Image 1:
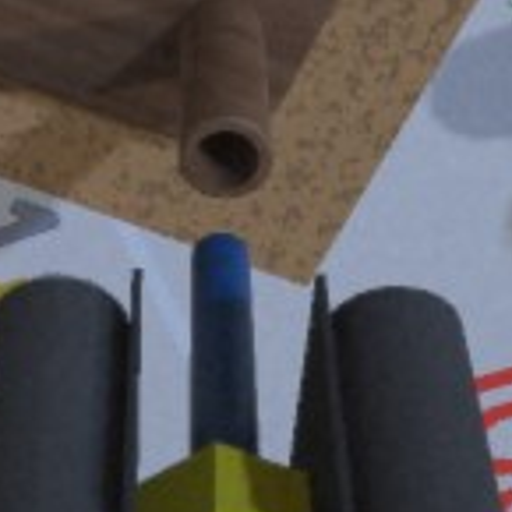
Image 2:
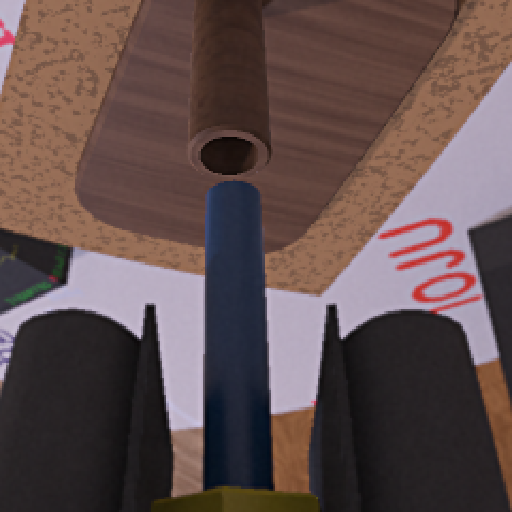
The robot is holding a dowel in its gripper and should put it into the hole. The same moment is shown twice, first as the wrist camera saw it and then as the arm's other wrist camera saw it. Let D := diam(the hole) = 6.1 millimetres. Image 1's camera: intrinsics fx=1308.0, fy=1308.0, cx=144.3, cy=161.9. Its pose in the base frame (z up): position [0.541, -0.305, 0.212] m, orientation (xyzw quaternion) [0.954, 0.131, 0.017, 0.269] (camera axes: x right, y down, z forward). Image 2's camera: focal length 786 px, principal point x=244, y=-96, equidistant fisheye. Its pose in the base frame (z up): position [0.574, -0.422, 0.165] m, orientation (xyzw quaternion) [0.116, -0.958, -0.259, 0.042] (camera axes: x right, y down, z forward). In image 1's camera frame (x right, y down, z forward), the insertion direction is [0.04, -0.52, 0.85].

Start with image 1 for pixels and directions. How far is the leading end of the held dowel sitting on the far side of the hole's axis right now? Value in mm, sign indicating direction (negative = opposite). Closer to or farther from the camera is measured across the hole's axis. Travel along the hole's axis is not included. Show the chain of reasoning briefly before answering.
Image 1: tip at x=220, y=256, hole at x=225, y=160
Image 2: tip at x=233, y=198, hole at x=229, y=156
Let g be the gap along the axis, d the offset away from image 1's camera, and s the offset to the right in image 1
s ≈ -0.7 mm
In image 1 it looks 8.2 mm out along the axis: 0.52 g + 0.86 d = 8.2
In image 2 it looks 3.8 mm out along the axis: 0.75 g - 0.66 d + 0.05 s = 3.8
Solving: g = 8.8 mm, d = 4.2 mm
So: 4.2
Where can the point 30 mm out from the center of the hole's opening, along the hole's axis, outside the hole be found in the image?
x=232, y=383
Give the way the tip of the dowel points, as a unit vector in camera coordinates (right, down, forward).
[0.04, -0.52, 0.85]
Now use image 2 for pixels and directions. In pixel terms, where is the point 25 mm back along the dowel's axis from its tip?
x=237, y=460
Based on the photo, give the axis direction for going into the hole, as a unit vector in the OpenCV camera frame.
[-0.02, -0.51, 0.86]
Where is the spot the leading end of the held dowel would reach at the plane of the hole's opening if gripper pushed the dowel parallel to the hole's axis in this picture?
x=232, y=127
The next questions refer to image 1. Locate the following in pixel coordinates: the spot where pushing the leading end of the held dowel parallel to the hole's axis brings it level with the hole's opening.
x=219, y=200
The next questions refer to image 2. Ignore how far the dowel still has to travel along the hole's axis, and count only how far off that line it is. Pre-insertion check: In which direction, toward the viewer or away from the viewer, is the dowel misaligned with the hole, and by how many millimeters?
Toward the viewer, 4.2 mm
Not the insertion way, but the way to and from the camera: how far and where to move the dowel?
4.2 mm farther from the camera
